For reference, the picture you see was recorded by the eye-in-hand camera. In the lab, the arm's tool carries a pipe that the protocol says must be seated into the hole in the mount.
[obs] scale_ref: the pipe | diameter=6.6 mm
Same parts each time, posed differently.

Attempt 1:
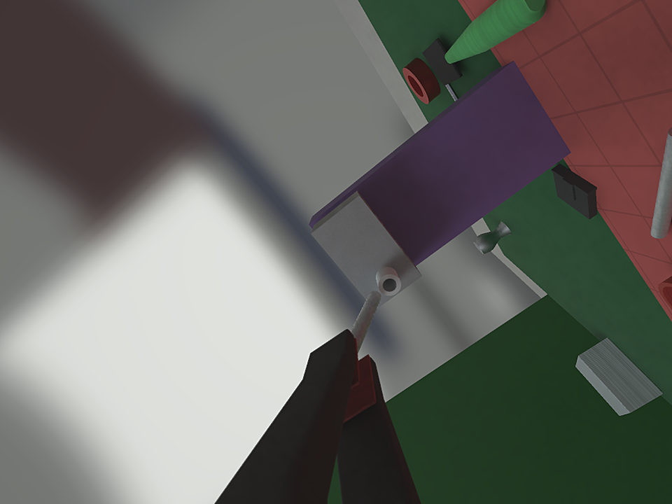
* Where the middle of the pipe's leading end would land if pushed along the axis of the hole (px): (374, 295)
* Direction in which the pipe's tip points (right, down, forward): [0.28, -0.29, 0.92]

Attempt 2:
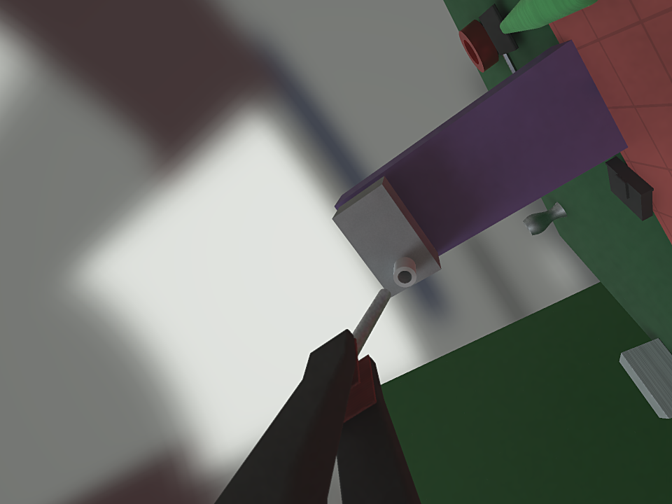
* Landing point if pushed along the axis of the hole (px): (385, 287)
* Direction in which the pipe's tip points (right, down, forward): [0.36, -0.31, 0.88]

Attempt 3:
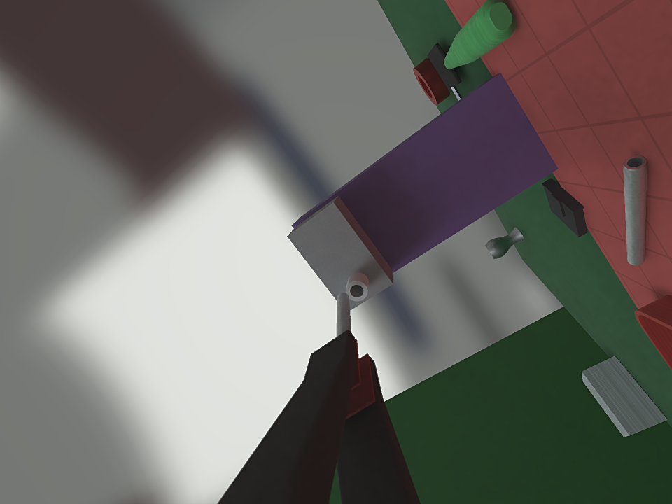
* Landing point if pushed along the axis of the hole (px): (344, 294)
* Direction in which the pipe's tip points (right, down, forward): [0.01, -0.26, 0.97]
